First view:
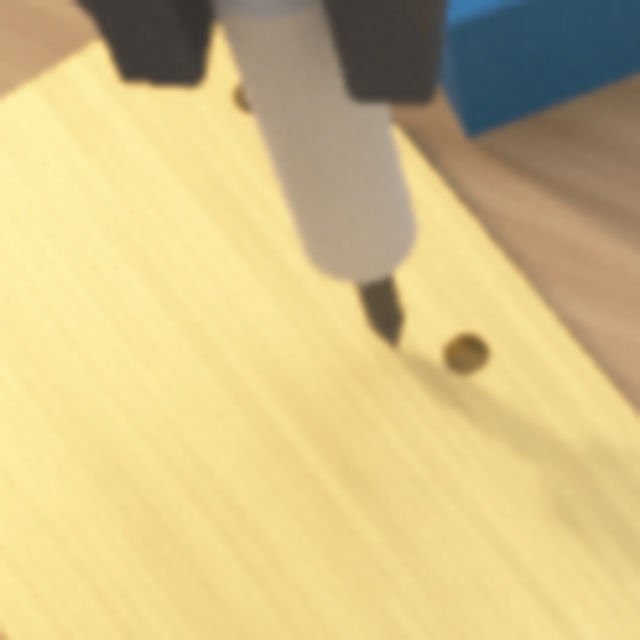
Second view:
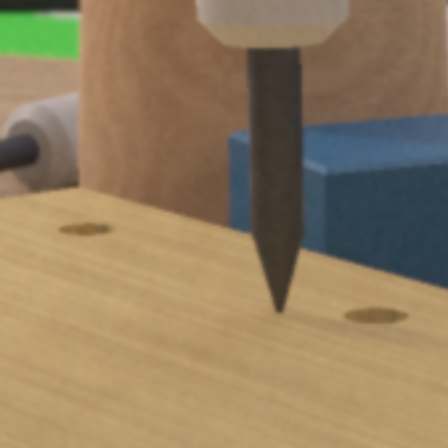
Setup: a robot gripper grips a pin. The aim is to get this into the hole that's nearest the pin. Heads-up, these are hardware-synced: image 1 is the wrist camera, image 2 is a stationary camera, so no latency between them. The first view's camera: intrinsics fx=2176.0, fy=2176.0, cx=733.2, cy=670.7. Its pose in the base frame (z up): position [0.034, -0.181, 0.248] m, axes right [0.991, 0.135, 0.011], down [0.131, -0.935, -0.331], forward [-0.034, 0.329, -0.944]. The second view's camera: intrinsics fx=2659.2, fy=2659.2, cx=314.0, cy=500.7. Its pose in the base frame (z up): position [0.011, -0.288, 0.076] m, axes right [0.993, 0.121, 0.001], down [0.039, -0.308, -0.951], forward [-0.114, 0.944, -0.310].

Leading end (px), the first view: (395, 347)
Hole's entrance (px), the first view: (466, 354)
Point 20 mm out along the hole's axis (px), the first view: (446, 267)
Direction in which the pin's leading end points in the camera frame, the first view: [0.01, 0.35, 0.94]
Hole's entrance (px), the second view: (376, 315)
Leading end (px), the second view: (279, 312)
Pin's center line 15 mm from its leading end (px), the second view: (275, 138)
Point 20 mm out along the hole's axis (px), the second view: (378, 83)
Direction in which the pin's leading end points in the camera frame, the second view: [0.02, 0.96, 0.29]
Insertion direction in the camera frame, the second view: [0.00, 0.95, 0.31]
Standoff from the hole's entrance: 0.2 mm
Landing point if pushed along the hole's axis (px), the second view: (279, 314)
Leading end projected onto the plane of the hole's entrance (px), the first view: (395, 348)

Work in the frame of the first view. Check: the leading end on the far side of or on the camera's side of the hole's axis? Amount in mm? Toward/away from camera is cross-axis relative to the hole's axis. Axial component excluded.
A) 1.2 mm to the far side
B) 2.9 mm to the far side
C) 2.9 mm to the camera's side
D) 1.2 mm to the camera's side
B

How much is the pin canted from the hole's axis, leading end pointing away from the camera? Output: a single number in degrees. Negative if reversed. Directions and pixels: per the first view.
-1

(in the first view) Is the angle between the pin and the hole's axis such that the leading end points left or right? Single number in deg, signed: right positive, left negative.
1
